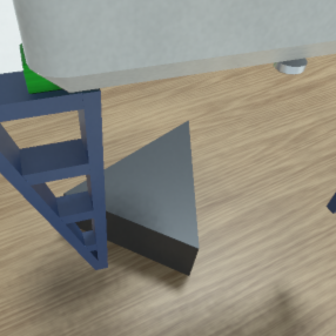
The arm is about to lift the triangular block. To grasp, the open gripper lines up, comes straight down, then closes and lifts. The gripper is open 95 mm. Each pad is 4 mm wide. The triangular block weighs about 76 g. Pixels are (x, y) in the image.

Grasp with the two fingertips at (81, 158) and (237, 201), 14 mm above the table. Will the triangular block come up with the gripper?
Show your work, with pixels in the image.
Way in: clear.
The fingers overlap it by 13 mm from their tips.
Width at the pads: 38 mm
Once gripped, the pads press on it about 20° from head-on.
Weight: about 76 g
Center of mass: (149, 195), 13 mm horizontally from the middle of where it's gripped
The pads can hold that.
Answer: Yes
